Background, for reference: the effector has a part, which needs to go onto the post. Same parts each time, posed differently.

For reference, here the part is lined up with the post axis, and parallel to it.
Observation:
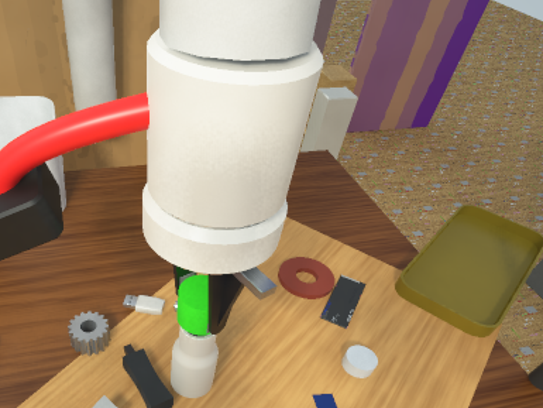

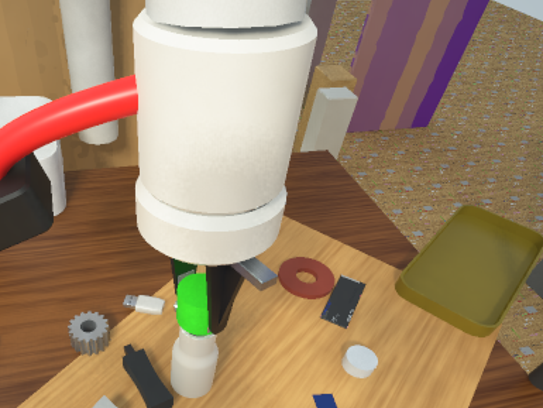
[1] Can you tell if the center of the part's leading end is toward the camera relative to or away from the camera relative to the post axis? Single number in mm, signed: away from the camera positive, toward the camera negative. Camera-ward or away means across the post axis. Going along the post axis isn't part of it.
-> -7.3
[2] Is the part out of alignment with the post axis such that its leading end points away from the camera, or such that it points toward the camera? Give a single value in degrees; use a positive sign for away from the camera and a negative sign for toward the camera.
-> -2
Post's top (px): (199, 324)

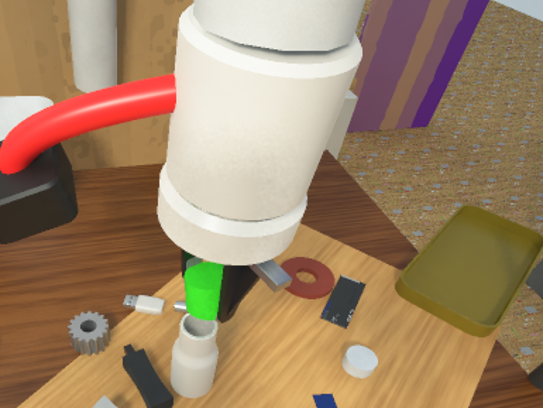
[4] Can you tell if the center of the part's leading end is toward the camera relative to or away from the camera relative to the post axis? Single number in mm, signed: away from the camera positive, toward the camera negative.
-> +4.6
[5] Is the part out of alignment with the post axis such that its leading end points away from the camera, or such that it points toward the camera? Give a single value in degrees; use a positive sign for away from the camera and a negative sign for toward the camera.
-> -8
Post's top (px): (199, 324)

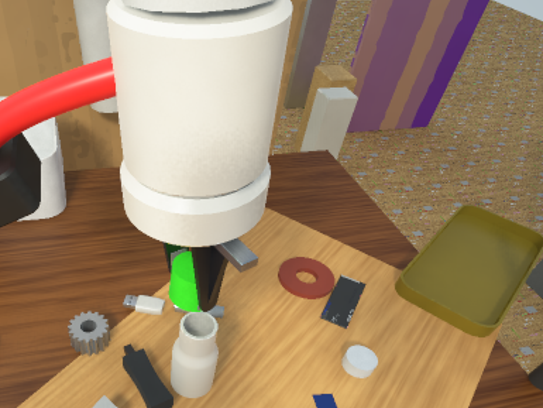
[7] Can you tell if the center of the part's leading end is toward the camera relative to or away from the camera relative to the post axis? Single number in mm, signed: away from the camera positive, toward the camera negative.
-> +6.8
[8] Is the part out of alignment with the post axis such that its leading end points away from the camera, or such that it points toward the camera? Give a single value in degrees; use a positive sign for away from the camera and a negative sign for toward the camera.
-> -2
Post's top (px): (199, 324)

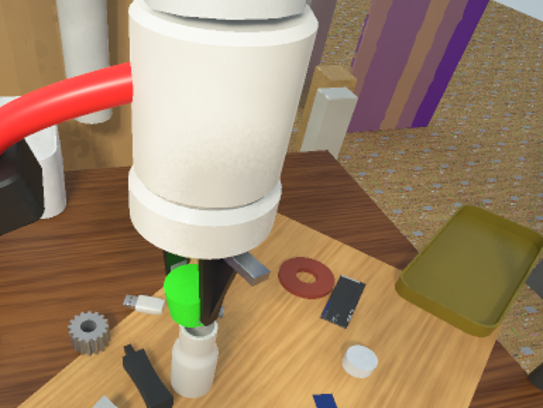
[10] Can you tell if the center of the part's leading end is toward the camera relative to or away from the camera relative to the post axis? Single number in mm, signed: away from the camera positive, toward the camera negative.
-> -3.4
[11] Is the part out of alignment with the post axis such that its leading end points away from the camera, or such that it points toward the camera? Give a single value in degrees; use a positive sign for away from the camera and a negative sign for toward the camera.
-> +7
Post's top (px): (199, 324)

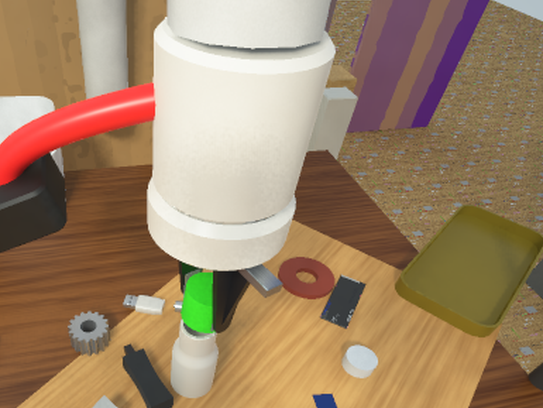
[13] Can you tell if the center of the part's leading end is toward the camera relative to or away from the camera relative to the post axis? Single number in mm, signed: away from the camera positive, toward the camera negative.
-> -1.7
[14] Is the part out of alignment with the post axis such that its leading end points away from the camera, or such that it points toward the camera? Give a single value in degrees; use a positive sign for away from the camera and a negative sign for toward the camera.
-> -3
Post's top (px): (199, 324)

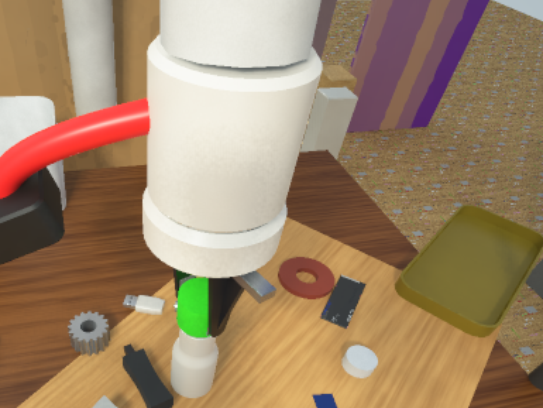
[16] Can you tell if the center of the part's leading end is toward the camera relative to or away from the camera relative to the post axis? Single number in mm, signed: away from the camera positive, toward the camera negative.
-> +0.2
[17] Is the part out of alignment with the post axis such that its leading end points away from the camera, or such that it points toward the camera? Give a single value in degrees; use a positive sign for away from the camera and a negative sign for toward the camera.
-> +3
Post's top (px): (199, 324)

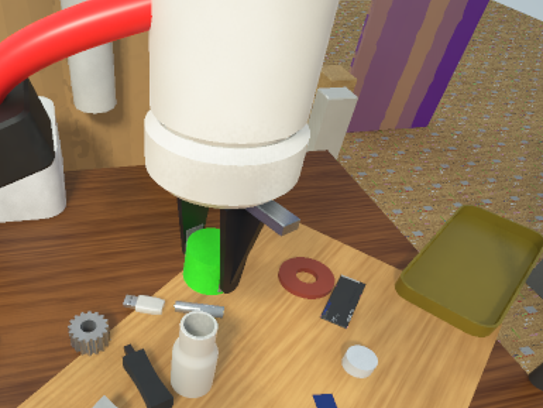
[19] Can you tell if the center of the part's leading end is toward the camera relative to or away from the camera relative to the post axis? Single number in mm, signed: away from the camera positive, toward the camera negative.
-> +1.6
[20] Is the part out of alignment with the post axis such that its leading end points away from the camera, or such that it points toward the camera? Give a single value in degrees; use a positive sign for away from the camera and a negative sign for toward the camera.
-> +3
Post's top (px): (199, 324)
